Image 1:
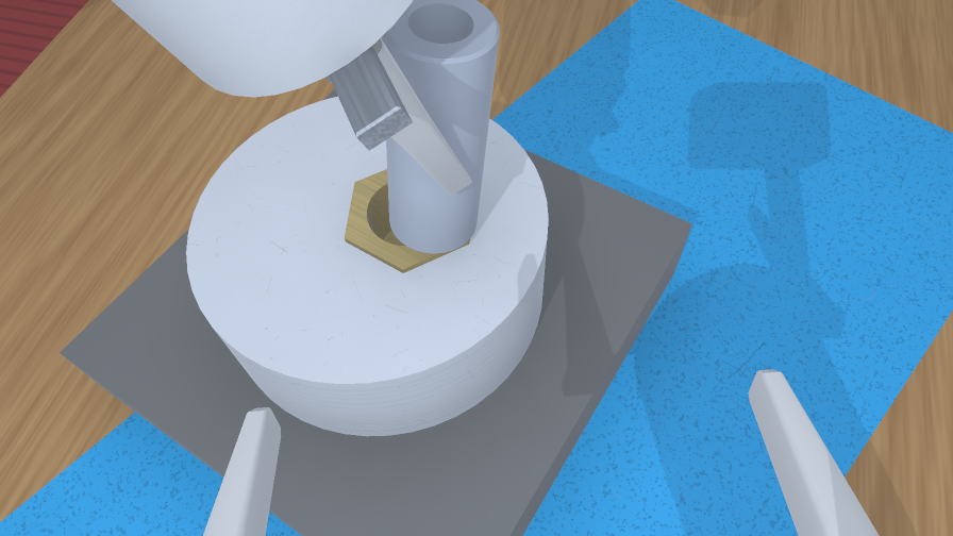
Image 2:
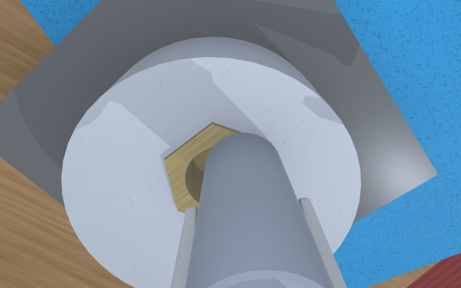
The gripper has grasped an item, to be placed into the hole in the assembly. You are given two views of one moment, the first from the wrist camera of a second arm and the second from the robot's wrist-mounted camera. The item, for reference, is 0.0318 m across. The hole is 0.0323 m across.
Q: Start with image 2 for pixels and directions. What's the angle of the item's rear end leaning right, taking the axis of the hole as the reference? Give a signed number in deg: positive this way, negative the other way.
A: 0
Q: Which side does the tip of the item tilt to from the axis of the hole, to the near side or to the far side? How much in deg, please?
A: 7 degrees to the far side
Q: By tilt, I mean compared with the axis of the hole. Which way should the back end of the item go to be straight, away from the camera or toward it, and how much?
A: Away from the camera, 7 degrees.
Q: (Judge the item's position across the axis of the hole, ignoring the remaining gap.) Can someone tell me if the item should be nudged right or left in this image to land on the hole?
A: It should be nudged left.
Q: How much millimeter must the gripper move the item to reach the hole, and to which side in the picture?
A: 9 mm to the left
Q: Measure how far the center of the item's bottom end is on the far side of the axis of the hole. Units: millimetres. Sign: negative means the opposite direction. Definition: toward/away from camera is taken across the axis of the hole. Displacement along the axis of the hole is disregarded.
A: -6
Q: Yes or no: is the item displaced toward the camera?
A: Yes
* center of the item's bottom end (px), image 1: x=433, y=218
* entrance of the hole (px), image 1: x=410, y=210
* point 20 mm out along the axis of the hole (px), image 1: x=403, y=174
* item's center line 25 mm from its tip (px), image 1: x=435, y=170
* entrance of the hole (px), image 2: x=222, y=179
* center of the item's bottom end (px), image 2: x=243, y=169
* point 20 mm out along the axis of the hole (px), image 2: x=222, y=208
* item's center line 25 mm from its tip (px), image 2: x=246, y=197
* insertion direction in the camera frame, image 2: [-0.02, -0.44, 0.90]
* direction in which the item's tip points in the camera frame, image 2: [-0.01, -0.32, 0.95]
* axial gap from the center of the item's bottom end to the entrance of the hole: 3 mm
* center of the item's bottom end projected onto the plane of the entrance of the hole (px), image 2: x=243, y=166
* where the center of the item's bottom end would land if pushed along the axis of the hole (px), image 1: x=434, y=222
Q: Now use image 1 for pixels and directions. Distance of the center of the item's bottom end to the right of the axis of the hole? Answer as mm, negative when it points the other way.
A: 8
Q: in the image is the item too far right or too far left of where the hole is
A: too far right
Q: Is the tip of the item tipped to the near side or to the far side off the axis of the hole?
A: near side
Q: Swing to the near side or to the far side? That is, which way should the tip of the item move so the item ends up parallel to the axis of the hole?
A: far side
